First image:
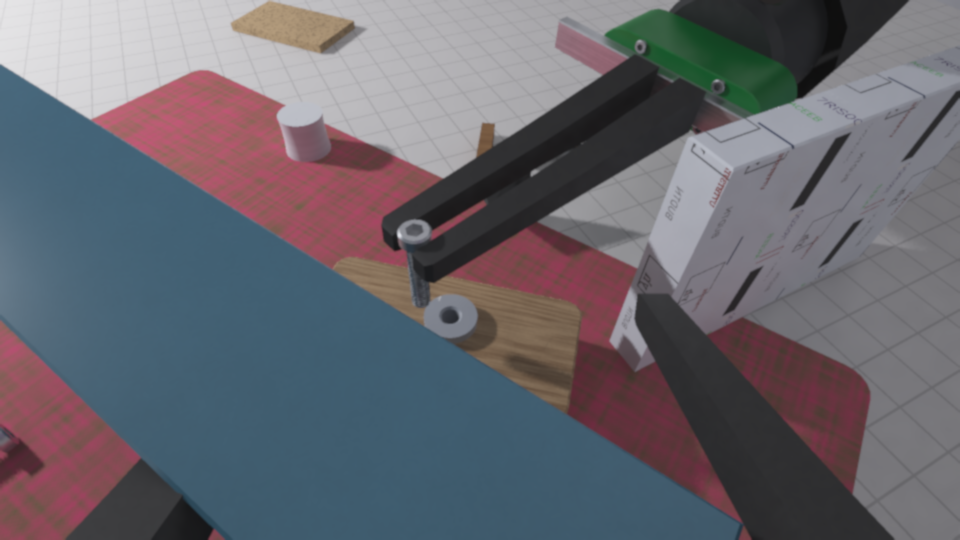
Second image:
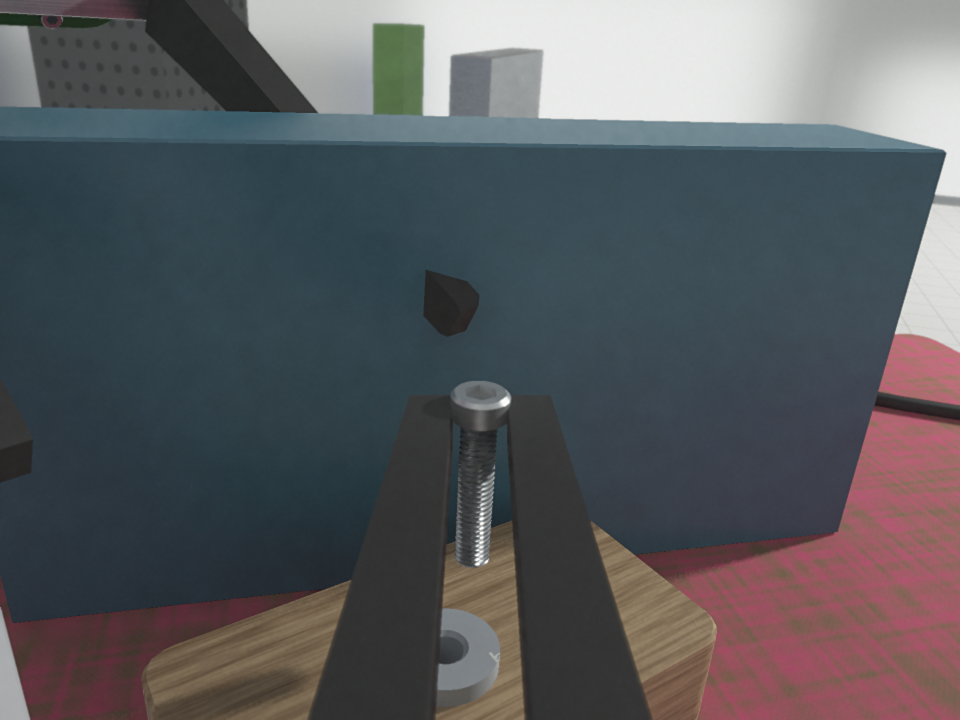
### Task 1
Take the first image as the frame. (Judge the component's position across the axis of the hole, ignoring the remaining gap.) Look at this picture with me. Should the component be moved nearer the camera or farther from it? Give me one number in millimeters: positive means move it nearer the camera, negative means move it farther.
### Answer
-2.1 mm

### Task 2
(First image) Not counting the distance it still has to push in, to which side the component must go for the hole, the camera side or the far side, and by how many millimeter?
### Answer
To the far side, 2.1 mm.

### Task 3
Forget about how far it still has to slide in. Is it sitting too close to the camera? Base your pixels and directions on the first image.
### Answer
Yes

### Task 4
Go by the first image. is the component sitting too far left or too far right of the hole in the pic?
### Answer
too far left
